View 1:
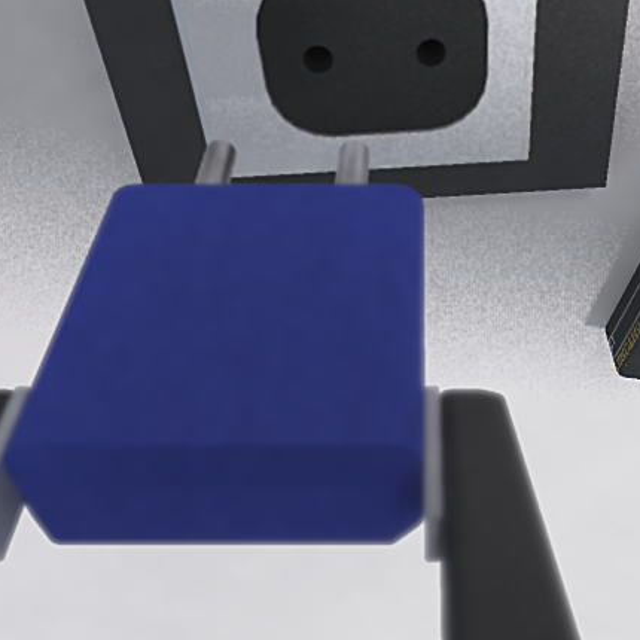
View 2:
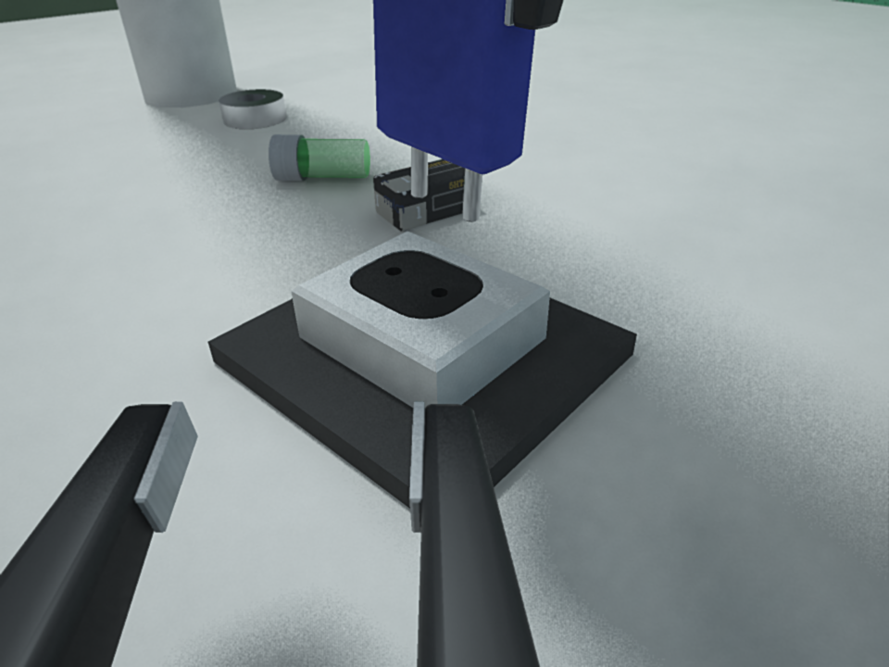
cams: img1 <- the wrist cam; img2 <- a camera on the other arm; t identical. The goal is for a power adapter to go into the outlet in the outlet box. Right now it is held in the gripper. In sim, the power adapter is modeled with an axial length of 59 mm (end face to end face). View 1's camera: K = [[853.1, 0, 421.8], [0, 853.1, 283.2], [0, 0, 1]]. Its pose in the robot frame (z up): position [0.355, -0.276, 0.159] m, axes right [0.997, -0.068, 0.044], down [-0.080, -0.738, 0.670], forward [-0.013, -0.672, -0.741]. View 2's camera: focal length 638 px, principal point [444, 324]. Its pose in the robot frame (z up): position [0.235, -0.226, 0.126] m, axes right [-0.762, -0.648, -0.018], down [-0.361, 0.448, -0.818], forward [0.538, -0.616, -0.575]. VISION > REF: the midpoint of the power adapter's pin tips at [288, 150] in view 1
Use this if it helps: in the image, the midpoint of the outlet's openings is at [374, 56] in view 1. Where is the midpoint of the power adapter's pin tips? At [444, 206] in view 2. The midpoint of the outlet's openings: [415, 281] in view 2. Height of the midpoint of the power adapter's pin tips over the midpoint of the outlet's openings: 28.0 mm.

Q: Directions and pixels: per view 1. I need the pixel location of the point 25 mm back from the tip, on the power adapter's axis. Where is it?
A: [265, 269]

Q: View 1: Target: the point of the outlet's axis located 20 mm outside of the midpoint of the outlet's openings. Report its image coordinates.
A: [375, 118]

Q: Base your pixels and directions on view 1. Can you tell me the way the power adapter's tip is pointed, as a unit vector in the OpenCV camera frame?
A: [0.00, -0.69, 0.72]

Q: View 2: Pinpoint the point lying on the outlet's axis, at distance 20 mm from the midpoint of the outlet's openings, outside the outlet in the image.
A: [412, 220]

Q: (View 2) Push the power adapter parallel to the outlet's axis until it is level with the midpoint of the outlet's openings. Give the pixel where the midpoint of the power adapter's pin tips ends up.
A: [446, 296]

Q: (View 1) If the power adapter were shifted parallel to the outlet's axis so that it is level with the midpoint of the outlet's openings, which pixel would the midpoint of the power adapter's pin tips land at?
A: [300, 58]

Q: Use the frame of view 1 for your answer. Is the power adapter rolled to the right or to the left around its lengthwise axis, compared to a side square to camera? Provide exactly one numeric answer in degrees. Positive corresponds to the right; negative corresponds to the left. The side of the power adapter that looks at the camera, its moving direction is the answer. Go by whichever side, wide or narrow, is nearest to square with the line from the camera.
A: -15

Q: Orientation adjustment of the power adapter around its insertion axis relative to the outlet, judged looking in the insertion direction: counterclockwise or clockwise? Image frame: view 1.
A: counterclockwise

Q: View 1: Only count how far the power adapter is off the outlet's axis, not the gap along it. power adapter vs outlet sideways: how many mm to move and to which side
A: 12 mm, right

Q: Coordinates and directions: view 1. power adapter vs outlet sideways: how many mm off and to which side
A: 12 mm, left

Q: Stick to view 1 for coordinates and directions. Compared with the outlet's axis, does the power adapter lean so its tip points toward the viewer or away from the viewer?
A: toward

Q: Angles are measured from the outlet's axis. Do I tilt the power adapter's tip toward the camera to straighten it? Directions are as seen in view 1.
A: No.

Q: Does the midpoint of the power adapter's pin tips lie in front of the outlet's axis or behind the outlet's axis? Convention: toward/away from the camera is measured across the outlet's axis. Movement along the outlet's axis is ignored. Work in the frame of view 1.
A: behind

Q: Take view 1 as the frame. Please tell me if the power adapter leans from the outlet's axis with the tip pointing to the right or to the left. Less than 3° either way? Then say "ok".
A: ok

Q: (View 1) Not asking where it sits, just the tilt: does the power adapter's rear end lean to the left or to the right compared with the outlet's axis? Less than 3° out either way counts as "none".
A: none

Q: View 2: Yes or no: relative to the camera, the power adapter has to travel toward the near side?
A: No

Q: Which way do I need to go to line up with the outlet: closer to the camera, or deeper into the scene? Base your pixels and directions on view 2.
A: Deeper into the scene.
